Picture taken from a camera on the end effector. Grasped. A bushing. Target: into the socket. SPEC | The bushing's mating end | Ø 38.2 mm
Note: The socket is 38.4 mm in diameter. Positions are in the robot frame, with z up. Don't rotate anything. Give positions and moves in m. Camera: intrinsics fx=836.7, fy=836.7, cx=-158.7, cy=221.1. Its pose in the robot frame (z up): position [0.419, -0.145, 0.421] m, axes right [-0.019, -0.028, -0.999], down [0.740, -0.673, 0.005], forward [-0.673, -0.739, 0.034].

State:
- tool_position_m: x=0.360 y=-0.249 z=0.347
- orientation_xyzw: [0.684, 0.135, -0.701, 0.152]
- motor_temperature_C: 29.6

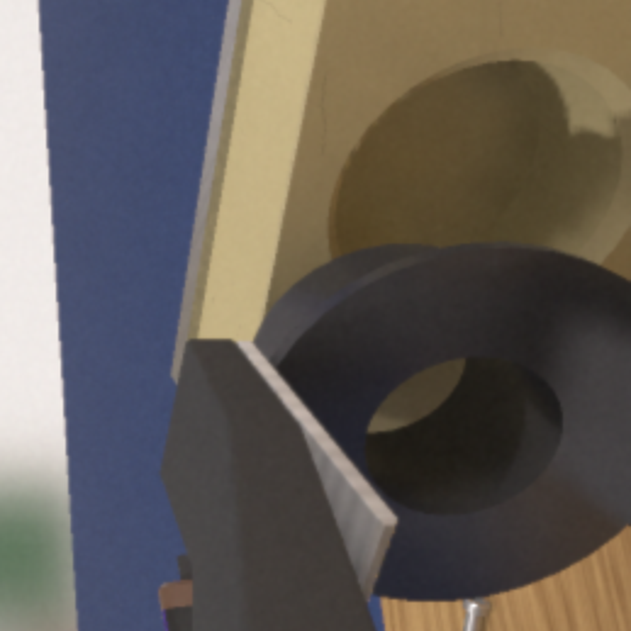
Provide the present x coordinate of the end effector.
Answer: 0.360 m
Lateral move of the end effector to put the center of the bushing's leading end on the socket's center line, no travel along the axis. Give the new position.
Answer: x=0.350 y=-0.227 z=0.336
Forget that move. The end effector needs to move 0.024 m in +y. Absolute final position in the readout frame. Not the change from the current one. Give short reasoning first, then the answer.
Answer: Now at x=0.360 y=-0.249 z=0.347
Move by x=0.000 y=0.024 z=0.000
x: 0.360 + 0.000 = 0.360
y: -0.249 + 0.024 = -0.225
z: 0.347 + 0.000 = 0.347
Final answer: x=0.360 y=-0.225 z=0.347
